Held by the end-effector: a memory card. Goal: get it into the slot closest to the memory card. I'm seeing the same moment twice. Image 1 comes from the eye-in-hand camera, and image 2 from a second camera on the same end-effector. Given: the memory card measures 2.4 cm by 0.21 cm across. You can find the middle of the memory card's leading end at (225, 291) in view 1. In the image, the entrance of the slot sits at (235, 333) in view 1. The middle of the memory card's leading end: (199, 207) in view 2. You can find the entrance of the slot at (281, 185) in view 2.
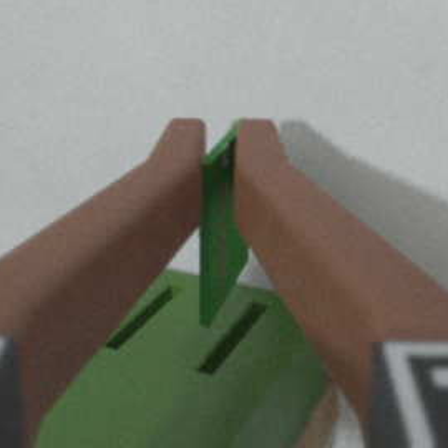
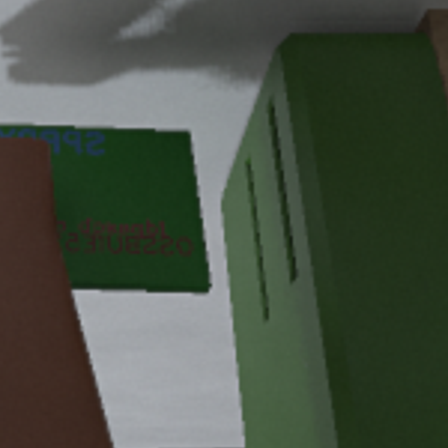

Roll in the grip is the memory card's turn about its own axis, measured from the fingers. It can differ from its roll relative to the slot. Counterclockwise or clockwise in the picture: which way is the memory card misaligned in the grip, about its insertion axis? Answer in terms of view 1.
clockwise
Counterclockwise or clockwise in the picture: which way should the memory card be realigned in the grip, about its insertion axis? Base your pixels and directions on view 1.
counterclockwise
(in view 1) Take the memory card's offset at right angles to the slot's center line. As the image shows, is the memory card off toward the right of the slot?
No
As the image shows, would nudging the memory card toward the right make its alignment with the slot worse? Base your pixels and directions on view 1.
No
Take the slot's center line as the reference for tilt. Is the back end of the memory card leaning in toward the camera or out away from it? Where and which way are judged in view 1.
toward
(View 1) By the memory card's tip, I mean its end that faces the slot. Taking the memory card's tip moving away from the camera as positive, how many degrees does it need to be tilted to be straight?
-3°
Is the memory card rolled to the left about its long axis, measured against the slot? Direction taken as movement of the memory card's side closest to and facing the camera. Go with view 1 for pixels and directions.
No
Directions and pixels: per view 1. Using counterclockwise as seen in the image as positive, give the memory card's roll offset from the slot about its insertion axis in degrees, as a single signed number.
10
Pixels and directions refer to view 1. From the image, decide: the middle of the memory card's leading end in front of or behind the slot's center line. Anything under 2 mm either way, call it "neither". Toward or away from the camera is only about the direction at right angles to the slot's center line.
In front
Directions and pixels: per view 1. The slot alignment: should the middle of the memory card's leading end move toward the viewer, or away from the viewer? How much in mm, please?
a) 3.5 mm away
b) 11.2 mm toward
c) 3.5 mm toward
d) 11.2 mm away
a
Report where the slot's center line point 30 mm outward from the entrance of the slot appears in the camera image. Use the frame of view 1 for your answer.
(222, 196)
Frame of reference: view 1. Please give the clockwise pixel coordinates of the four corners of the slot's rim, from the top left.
(255, 300), (269, 303), (211, 373), (195, 369)
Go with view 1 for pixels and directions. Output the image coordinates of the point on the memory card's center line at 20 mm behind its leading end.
(226, 197)
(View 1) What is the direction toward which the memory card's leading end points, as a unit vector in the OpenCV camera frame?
[-0.01, 0.97, 0.25]
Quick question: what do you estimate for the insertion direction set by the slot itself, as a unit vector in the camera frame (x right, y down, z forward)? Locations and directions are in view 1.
[0.08, 0.98, 0.20]
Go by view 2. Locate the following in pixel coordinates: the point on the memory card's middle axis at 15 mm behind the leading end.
(91, 204)
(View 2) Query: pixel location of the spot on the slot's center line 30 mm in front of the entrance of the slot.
(66, 186)
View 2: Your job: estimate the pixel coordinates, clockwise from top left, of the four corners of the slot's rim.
(272, 97), (296, 273), (291, 280), (268, 107)
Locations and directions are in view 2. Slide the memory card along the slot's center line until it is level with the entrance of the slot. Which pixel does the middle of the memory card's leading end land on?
(285, 207)
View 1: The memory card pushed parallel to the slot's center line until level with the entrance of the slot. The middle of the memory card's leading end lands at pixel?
(230, 344)
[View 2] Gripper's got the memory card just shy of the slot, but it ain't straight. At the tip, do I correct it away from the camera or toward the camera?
Toward
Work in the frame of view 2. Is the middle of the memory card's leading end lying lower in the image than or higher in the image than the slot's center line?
Lower
